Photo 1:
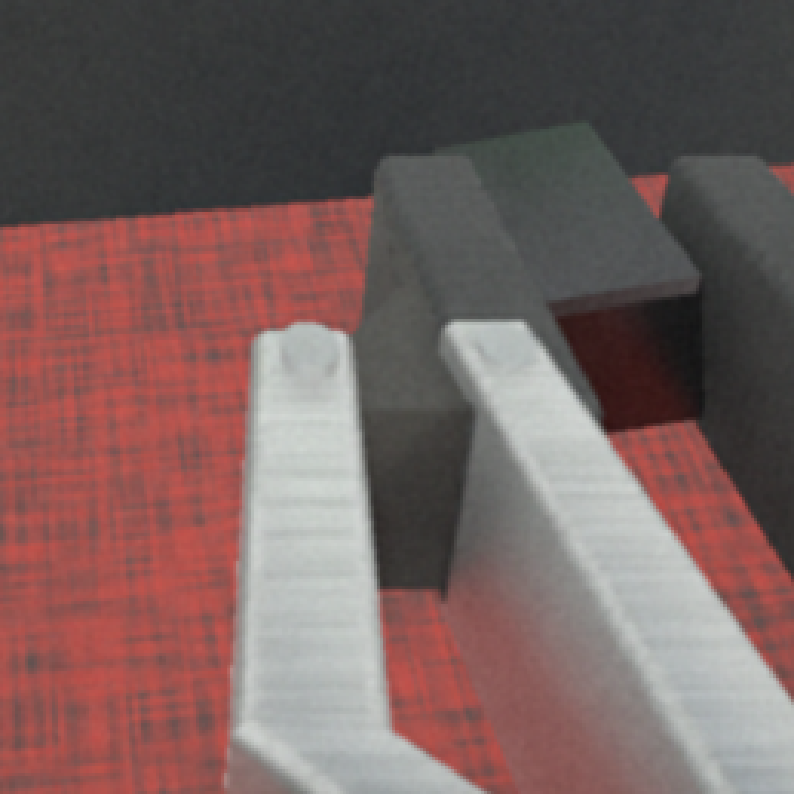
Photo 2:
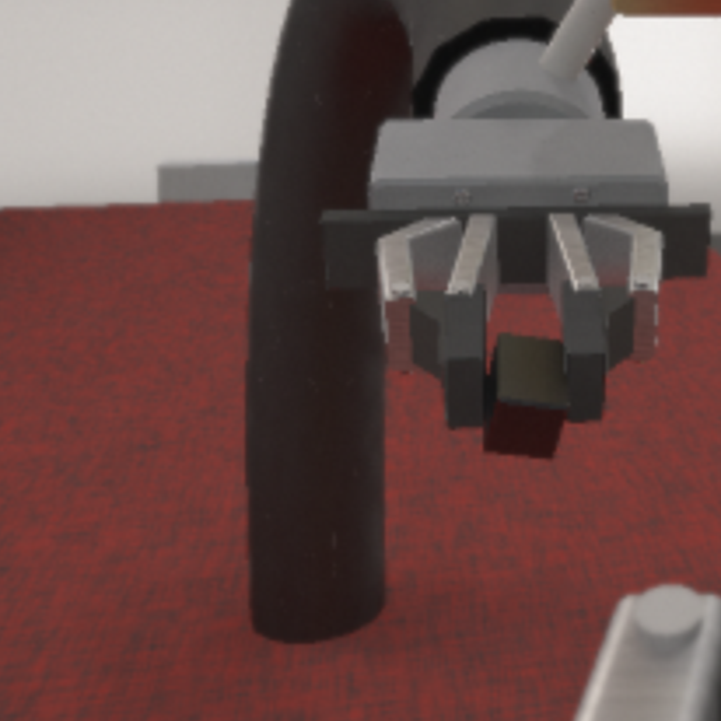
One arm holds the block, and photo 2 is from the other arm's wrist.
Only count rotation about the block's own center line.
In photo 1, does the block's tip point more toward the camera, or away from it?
Away
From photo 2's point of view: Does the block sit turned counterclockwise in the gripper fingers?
No
